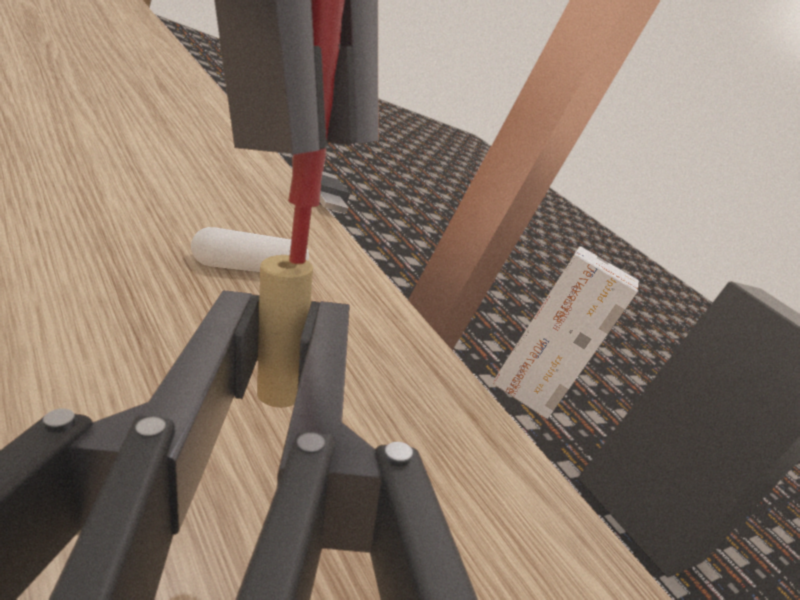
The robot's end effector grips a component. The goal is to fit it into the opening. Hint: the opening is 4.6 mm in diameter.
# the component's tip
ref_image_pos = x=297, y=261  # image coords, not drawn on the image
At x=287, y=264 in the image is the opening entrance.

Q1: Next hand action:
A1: Swing the component's back end 3 degrees left, pivoting on its leading end. Move the component 0.2 cm left and 0.2 cm away from the camera. Then push it straight in.
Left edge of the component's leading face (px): x=288, y=260
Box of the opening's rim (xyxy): [277, 260, 296, 268]
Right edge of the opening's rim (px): x=296, y=265
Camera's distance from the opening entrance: 15.6 cm
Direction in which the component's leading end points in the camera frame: [-0.17, 0.89, 0.43]
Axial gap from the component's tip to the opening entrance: 0.2 cm
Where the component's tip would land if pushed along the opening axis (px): x=296, y=269
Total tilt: 3 degrees
